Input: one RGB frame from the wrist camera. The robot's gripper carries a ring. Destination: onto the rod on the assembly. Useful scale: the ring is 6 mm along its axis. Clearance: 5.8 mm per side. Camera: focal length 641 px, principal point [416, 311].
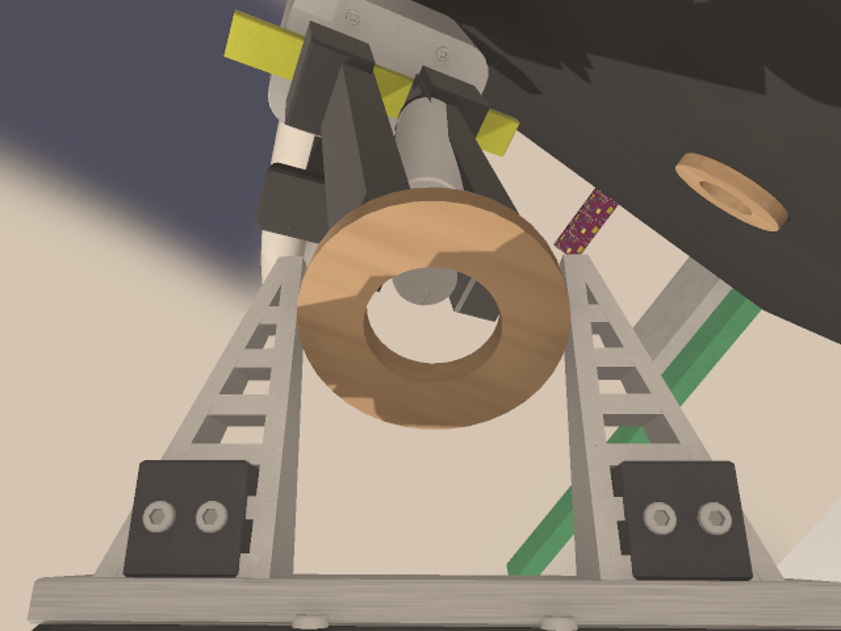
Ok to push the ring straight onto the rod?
Yes. It's lined up and straight, so guide it straight on.
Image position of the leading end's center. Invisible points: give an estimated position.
[433, 310]
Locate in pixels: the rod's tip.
[424, 277]
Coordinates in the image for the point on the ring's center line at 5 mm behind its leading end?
[432, 325]
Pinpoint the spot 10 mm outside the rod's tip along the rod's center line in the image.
[424, 304]
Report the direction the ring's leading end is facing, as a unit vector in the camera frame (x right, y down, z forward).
[0.04, -0.54, 0.84]
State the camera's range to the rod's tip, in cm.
12.8 cm
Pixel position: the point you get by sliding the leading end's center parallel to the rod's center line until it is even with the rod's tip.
[432, 281]
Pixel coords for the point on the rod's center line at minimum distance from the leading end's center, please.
[424, 305]
